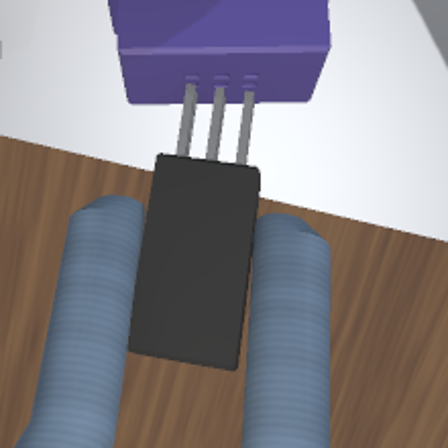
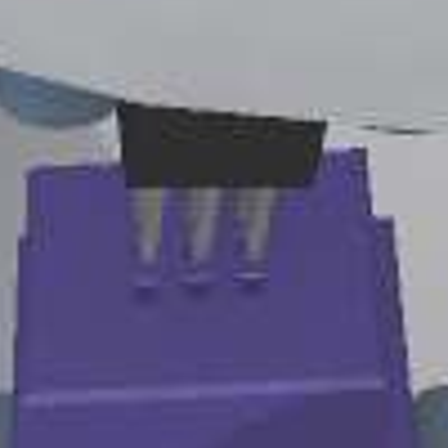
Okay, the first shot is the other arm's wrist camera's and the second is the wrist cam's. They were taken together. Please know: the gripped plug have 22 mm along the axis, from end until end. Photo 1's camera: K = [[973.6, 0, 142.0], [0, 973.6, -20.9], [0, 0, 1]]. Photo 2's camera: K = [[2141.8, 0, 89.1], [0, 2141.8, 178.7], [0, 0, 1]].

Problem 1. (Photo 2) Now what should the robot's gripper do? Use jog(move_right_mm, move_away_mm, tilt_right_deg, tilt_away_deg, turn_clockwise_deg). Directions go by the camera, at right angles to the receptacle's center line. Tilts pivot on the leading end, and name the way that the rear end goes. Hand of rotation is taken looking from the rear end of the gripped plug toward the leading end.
jog(-0.1, -1.5, -10, -1, 5)
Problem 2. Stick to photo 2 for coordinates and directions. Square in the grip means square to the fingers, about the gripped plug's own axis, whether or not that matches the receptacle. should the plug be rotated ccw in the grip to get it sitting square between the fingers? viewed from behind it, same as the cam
no
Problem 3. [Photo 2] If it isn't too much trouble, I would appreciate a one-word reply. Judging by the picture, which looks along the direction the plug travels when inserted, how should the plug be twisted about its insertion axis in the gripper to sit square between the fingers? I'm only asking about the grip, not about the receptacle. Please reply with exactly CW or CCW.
CW
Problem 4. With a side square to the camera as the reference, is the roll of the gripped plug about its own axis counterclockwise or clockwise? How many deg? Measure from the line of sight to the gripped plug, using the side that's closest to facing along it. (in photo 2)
Counterclockwise, 13°
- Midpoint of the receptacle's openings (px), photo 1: (221, 80)
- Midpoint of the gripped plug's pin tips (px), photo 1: (221, 93)
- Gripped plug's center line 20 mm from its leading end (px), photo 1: (186, 331)
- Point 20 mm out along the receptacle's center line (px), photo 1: (229, 324)
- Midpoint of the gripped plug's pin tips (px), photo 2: (196, 234)
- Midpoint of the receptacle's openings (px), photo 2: (198, 266)
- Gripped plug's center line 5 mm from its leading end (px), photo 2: (208, 165)
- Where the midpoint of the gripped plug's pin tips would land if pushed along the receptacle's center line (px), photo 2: (197, 243)
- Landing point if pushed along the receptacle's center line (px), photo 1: (220, 85)
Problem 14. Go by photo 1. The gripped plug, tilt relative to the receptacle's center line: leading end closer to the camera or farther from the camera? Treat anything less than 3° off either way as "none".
none
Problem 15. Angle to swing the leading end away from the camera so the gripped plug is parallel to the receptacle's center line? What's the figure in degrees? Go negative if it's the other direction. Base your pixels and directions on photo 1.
1
